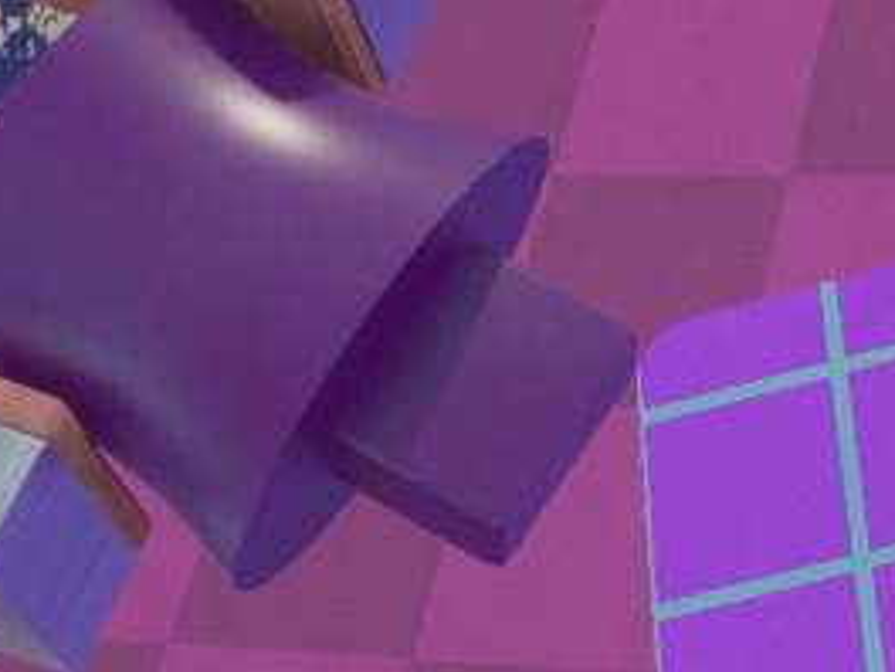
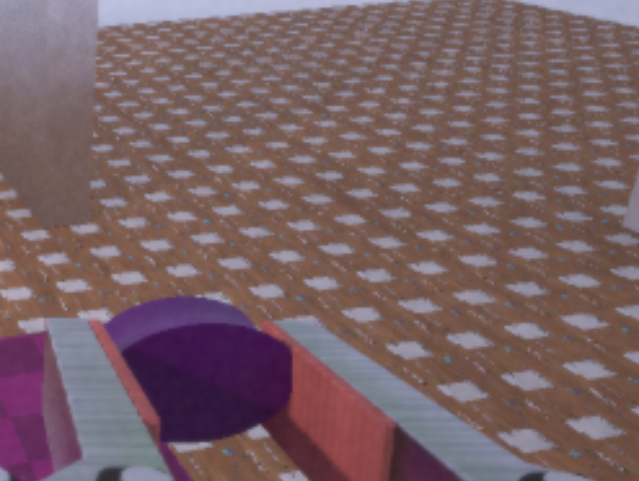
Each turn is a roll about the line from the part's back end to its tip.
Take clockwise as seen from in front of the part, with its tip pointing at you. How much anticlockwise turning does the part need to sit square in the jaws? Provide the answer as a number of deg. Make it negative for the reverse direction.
12
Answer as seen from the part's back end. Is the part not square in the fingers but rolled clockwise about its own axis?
No
